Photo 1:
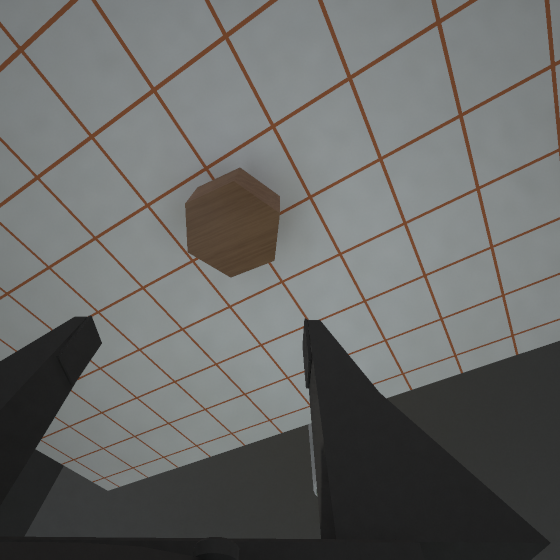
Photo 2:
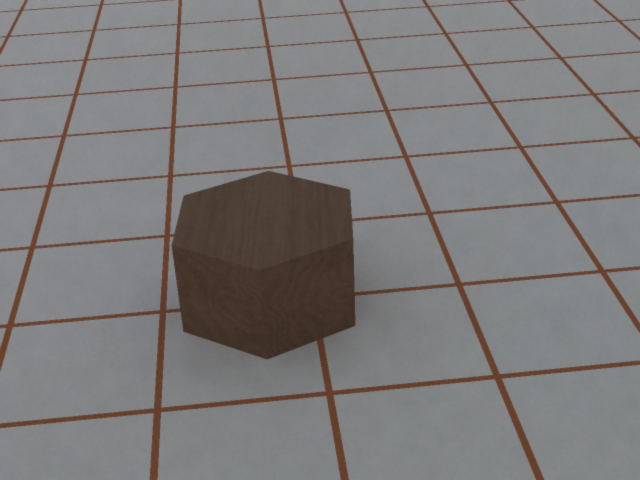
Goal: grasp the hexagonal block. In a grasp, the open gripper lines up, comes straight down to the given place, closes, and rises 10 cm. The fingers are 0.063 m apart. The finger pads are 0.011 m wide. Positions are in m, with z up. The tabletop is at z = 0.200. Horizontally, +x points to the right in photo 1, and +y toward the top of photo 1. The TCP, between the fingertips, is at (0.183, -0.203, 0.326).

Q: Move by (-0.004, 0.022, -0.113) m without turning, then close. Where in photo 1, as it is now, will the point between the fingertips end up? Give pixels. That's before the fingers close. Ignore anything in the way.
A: (230, 169)

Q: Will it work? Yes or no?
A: No

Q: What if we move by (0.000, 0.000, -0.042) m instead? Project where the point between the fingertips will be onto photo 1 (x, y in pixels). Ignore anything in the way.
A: (221, 263)

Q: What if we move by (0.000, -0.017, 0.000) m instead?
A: (207, 370)

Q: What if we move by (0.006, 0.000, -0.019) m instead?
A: (228, 294)

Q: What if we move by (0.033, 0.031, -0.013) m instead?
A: (310, 220)
